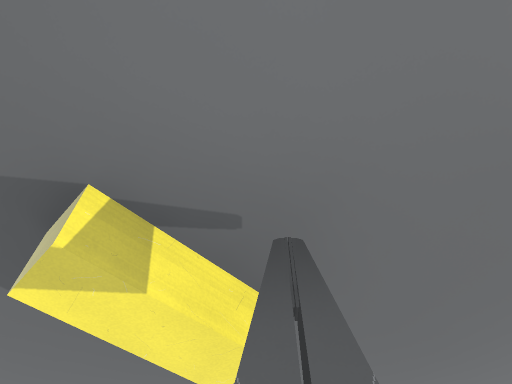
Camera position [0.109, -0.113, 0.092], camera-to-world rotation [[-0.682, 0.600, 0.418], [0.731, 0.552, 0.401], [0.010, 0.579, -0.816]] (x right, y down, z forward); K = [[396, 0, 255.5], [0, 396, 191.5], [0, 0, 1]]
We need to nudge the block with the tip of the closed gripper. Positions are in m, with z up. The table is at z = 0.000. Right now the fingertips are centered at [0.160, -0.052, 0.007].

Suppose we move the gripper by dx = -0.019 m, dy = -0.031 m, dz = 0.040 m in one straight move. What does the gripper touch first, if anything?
Nothing

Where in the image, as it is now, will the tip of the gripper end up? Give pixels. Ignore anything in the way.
[251, 252]

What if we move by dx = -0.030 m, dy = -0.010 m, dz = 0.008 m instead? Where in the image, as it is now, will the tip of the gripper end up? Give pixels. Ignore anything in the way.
[352, 176]
